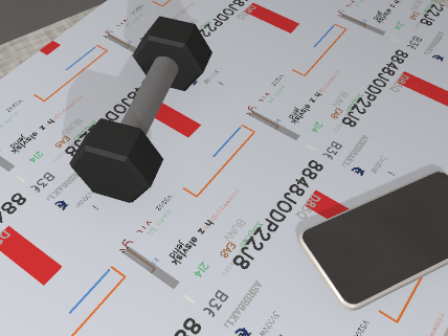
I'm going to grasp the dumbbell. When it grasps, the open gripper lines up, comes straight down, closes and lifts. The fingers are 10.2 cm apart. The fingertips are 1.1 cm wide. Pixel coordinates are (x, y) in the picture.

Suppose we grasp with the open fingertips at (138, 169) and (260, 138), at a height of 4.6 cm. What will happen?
A finger hits the dumbbell on the way in.
